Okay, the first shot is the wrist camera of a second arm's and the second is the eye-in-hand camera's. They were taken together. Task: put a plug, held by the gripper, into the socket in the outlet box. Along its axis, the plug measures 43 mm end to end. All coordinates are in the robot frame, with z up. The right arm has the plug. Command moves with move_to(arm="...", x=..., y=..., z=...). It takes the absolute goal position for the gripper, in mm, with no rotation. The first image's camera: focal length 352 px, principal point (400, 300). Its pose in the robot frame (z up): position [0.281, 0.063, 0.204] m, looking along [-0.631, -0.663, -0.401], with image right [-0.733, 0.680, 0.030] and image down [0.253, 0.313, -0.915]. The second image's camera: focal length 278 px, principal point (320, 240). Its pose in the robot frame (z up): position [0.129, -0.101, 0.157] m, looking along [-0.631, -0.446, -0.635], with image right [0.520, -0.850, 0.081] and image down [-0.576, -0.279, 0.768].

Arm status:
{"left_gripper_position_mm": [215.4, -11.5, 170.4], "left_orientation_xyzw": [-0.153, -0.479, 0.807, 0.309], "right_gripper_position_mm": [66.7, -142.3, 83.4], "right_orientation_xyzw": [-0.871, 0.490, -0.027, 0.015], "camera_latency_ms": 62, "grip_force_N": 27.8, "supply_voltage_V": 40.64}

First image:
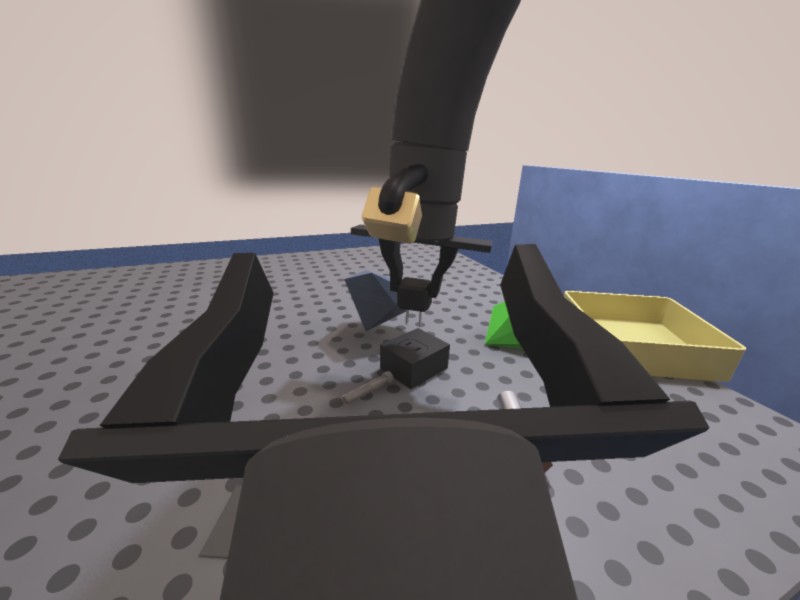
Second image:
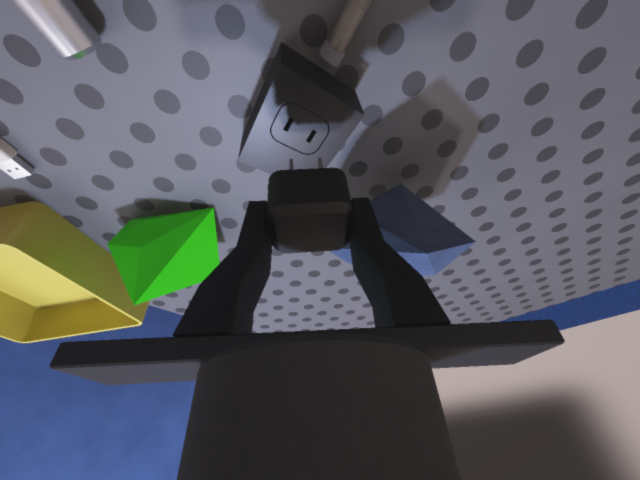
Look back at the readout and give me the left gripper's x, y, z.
[215.4, -11.5, 170.4]

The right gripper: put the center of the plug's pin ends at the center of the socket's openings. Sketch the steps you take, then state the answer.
Now at [66.7, -142.3, 83.4]
Move by [2.3, 3.2, -22.2]
x: 66.7 + 2.3 = 69.0
y: -142.3 + 3.2 = -139.1
z: 83.4 - 22.2 = 61.2
Answer: move_to(arm="right", x=69.0, y=-139.1, z=61.2)

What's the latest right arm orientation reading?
[-0.871, 0.490, -0.027, 0.015]
